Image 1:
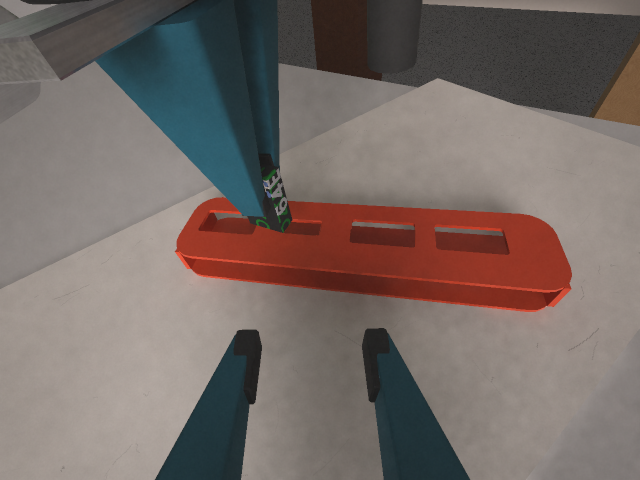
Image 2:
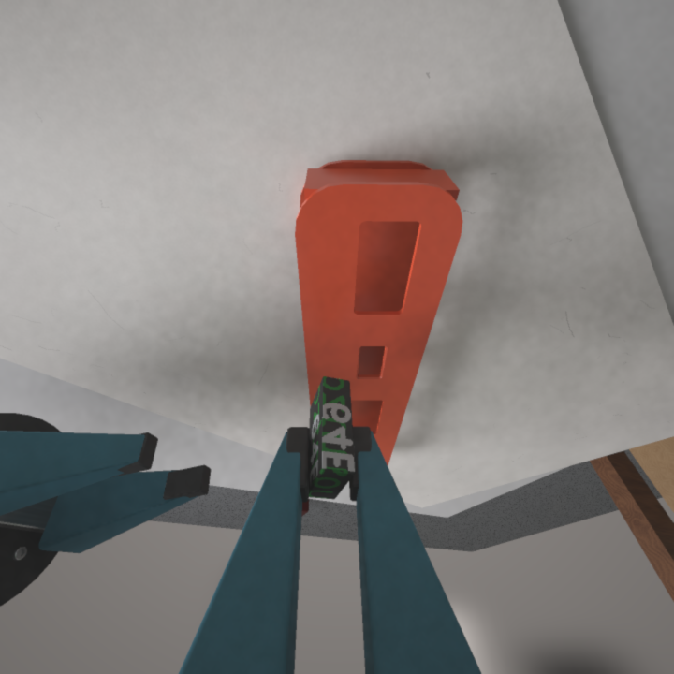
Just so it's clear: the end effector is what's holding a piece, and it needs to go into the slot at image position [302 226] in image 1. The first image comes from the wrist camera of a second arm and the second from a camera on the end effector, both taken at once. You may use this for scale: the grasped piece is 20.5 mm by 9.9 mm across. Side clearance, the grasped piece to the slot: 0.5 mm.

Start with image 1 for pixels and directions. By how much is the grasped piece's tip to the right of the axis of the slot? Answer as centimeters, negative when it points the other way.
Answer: -1.6
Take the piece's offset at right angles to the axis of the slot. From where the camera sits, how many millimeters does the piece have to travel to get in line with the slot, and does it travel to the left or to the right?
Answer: 16 mm, to the right
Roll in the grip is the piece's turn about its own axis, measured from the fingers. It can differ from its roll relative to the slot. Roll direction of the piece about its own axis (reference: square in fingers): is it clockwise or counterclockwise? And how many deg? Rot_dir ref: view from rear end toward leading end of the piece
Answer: 16° clockwise
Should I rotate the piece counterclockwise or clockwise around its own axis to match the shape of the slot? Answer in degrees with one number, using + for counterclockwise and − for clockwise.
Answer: 16
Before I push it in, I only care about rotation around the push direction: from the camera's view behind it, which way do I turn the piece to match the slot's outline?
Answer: Counterclockwise
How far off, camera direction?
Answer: 13 mm too close to the camera.
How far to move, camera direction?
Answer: 13 mm away from the camera.
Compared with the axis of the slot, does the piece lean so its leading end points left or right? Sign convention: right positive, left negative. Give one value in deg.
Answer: 1
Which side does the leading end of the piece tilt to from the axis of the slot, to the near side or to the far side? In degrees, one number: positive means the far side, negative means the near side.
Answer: -1
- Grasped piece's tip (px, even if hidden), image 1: x=271, y=222
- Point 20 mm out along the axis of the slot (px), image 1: x=297, y=202
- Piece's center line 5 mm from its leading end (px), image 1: x=269, y=215
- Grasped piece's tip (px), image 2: x=329, y=394
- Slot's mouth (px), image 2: x=371, y=363
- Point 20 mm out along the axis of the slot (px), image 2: x=375, y=401
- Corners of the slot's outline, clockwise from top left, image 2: x=360, y=347, x=386, y=347, x=380, y=378, x=357, y=378
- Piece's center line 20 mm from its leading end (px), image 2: x=329, y=444
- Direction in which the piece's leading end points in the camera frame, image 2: [-0.02, -0.68, 0.73]
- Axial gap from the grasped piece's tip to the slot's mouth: 2.3 cm
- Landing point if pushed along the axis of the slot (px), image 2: x=329, y=349
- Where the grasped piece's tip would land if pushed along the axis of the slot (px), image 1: x=279, y=249
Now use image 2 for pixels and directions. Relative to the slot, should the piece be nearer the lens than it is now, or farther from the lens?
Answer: Farther
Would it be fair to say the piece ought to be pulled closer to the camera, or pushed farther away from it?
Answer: pushed
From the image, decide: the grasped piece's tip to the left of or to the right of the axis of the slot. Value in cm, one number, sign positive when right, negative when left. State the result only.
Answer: -1.8
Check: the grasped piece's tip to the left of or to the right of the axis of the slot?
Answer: Left
